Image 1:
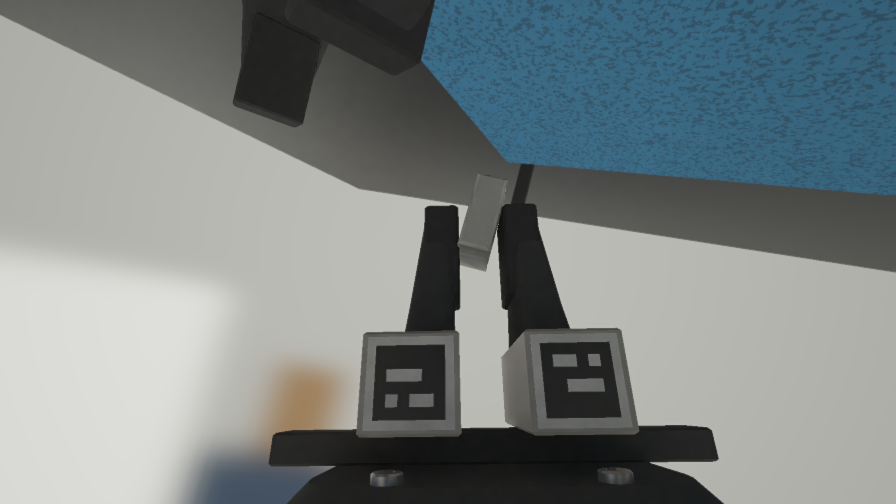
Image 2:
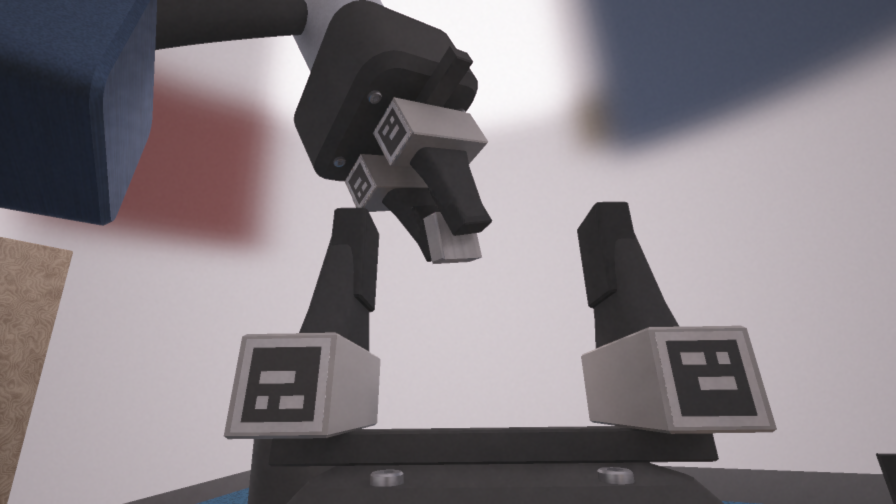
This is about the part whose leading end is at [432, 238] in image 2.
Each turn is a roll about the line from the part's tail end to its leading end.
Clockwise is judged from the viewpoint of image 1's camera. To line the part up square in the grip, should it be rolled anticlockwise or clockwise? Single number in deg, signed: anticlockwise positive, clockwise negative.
17

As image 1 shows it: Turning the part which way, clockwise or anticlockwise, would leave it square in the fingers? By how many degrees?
Anticlockwise, 17°

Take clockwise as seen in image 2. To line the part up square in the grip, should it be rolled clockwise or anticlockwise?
Anticlockwise
